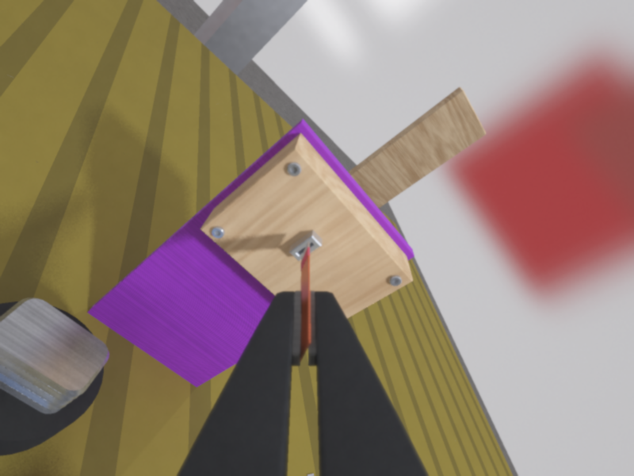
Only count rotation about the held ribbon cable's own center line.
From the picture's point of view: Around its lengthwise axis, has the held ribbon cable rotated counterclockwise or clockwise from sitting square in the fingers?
Clockwise
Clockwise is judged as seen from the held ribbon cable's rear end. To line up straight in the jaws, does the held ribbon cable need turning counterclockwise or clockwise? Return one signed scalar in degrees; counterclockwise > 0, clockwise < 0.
21
